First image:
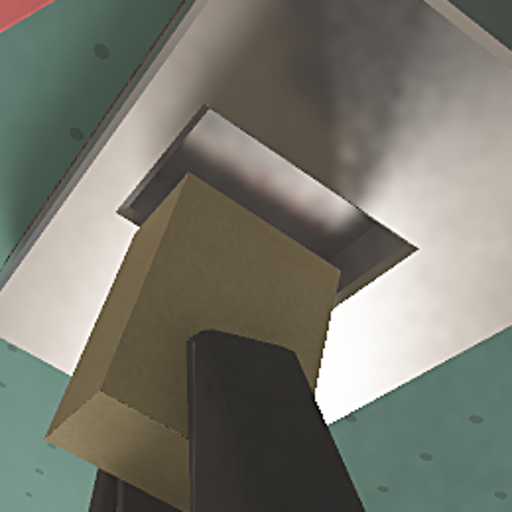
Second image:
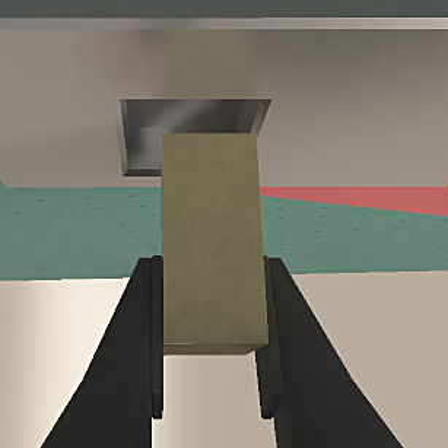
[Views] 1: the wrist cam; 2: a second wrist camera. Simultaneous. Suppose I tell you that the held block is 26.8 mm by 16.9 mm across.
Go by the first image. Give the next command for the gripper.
It's lined up and straight, so push it straight in.
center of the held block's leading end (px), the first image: (235, 251)
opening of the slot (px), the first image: (261, 229)
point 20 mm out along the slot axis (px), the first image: (230, 333)
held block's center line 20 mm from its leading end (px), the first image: (201, 356)
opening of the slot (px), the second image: (186, 143)
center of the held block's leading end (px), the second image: (203, 161)
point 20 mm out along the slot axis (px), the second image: (188, 240)
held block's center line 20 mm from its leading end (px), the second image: (206, 258)
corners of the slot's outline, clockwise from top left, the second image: (119, 102), (263, 102), (238, 174), (128, 174)
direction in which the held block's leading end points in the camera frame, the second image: [0.00, -0.95, 0.30]
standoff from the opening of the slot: 3.2 mm
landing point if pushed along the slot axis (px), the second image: (203, 146)
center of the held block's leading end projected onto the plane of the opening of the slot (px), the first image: (240, 236)

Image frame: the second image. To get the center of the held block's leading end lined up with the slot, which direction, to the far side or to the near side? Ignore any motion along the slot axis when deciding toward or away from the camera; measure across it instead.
near side

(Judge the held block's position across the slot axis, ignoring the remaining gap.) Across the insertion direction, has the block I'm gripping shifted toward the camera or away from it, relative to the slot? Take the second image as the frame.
It has shifted away from the camera.
